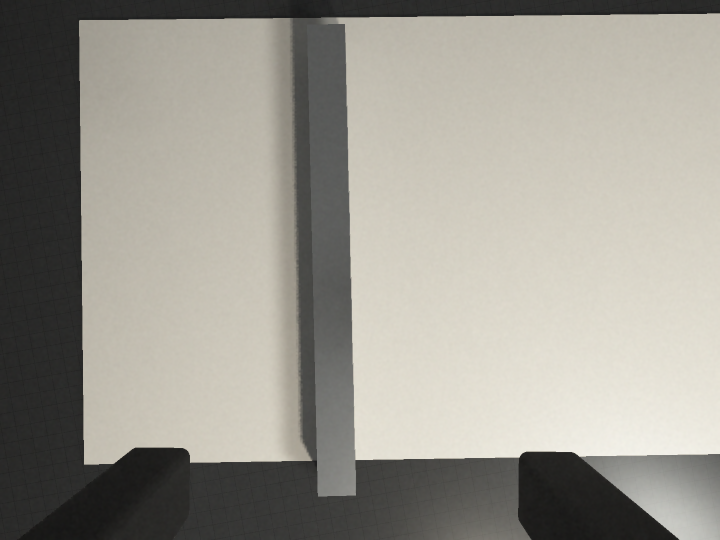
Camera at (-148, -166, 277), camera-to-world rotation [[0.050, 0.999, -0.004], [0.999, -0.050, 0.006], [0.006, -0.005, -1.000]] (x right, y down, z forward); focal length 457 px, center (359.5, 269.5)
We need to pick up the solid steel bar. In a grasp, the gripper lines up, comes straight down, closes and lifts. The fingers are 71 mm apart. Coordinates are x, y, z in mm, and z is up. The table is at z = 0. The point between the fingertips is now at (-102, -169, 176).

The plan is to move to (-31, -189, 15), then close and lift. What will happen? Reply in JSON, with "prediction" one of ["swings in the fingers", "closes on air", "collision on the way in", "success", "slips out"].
{"prediction": "swings in the fingers"}
